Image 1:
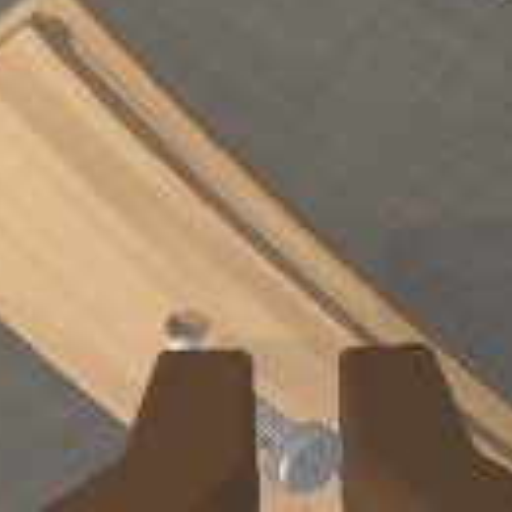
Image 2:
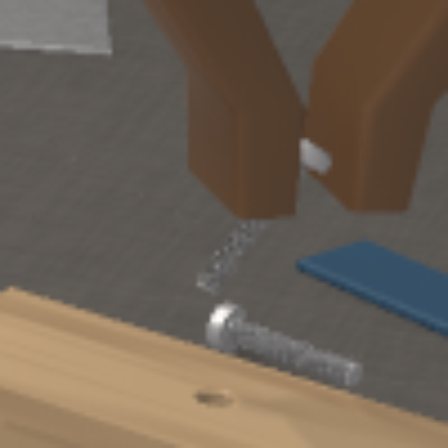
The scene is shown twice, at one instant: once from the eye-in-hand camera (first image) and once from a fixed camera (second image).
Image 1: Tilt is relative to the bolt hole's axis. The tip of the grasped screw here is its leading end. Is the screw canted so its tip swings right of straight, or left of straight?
Left
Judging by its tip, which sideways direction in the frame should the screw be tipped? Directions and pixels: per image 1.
Right
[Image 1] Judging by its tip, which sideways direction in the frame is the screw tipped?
Left
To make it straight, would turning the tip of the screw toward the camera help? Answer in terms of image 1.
Yes
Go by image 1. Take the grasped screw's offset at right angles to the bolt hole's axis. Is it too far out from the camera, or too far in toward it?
Too far in toward the camera, 7.3 mm.
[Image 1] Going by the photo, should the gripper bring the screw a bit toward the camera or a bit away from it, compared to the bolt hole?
A bit away from the camera, 7.3 mm.
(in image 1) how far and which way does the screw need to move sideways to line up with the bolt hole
1.1 mm right
